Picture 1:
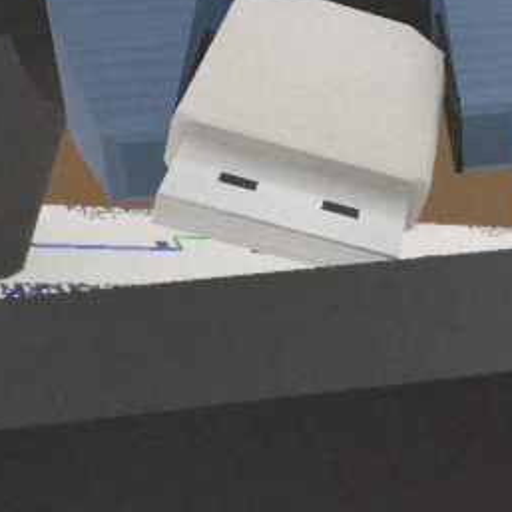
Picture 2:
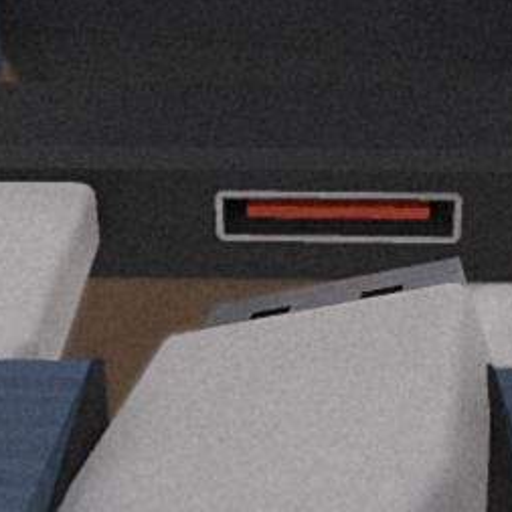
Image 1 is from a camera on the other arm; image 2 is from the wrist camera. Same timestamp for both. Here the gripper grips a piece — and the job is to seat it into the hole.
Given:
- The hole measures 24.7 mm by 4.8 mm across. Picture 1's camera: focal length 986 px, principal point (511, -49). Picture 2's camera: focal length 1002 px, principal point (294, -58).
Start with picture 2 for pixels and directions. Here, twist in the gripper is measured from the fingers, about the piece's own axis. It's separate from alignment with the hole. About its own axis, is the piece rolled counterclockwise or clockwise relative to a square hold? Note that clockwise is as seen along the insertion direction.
counterclockwise
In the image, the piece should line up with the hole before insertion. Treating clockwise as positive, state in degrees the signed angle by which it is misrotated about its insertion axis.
-19°
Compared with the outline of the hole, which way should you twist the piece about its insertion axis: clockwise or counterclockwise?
Twist it clockwise.
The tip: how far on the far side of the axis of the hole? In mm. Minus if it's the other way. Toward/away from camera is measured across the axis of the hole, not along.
0.0
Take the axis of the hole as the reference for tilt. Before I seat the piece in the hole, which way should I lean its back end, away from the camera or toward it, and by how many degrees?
Away from the camera, by 12 degrees.
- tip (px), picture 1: (274, 241)
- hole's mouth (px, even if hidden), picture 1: (263, 333)
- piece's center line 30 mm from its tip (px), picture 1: (334, 60)
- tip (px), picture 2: (340, 301)
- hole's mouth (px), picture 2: (338, 216)
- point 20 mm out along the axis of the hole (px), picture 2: (341, 352)
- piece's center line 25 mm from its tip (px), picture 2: (279, 475)
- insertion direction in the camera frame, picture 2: [0.03, -0.34, 0.94]
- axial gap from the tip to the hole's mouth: 13.4 mm
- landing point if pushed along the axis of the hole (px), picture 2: (338, 216)
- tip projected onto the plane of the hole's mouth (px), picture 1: (262, 333)
